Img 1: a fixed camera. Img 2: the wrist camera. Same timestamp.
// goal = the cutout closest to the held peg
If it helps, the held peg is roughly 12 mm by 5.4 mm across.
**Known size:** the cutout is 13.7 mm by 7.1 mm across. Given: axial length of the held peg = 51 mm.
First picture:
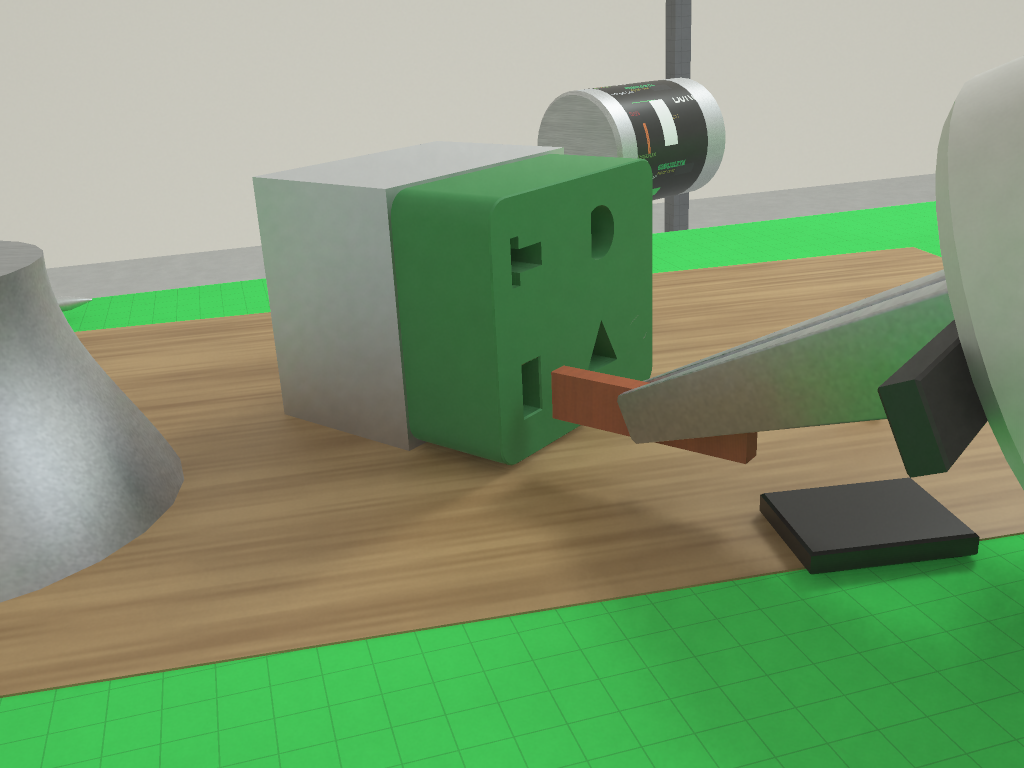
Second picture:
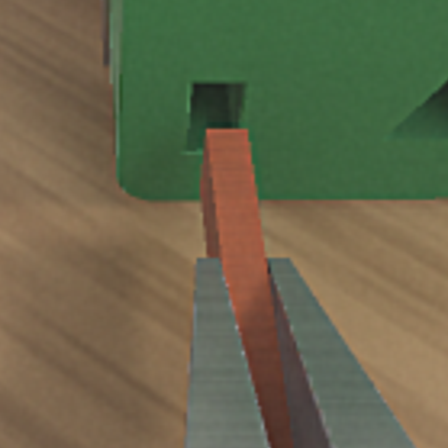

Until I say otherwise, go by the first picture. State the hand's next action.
It's lined up and straight, so push it straight in.
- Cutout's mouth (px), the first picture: [532, 387]
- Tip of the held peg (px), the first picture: [558, 391]
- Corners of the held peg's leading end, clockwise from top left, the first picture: [551, 372], [563, 365], [565, 411], [552, 418]
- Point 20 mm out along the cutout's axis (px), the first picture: [600, 402]
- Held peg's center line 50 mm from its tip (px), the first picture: [749, 433]
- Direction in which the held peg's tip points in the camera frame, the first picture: [-0.80, -0.18, 0.58]
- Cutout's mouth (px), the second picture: [214, 119]
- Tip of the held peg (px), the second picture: [222, 159]
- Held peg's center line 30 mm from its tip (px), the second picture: [246, 345]
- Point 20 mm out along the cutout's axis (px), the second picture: [227, 232]
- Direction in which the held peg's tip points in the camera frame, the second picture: [-0.01, -0.76, 0.65]
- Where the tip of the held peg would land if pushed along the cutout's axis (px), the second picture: [218, 118]
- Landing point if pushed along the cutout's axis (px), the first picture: [533, 386]
